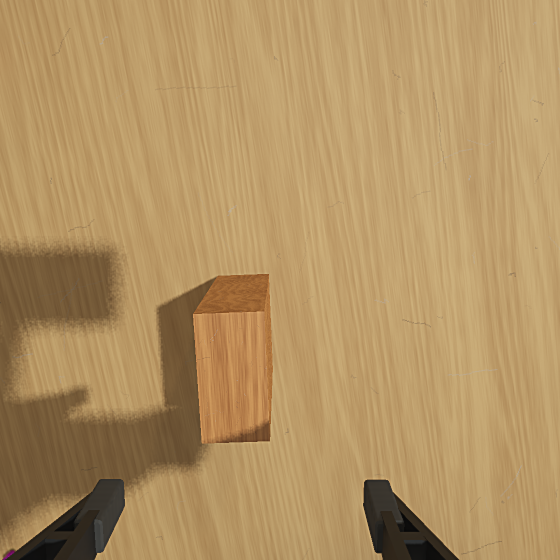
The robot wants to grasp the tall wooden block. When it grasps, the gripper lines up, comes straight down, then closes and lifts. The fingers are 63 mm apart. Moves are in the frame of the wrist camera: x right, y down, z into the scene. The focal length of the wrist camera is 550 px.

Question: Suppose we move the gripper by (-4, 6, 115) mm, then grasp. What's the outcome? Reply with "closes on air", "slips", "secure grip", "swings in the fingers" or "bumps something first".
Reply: slips
